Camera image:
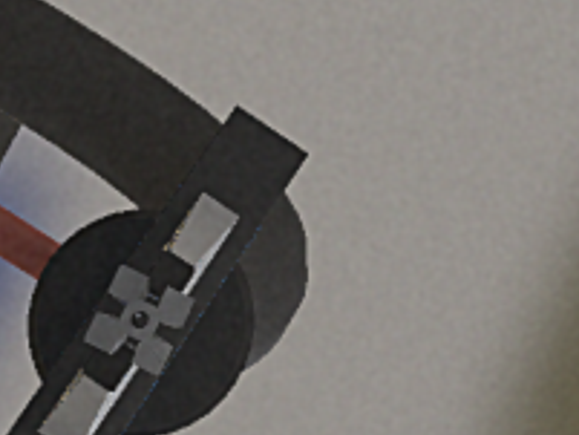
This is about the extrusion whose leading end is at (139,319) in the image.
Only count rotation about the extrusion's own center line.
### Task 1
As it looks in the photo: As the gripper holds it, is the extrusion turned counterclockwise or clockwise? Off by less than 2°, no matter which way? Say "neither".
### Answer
Counterclockwise

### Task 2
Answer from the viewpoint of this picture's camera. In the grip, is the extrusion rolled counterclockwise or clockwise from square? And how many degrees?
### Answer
Counterclockwise, 9°

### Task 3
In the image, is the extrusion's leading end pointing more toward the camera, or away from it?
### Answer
Toward

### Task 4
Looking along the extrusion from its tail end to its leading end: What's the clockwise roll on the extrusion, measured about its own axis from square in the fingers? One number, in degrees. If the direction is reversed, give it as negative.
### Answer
9
